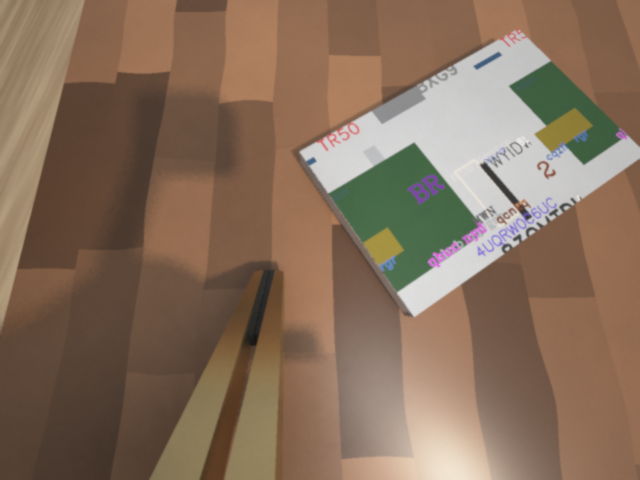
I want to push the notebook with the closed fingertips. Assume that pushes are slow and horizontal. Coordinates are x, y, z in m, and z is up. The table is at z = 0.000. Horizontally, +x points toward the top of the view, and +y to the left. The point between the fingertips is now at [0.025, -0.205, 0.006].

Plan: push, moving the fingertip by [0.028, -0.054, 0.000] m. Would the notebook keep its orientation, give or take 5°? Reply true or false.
true
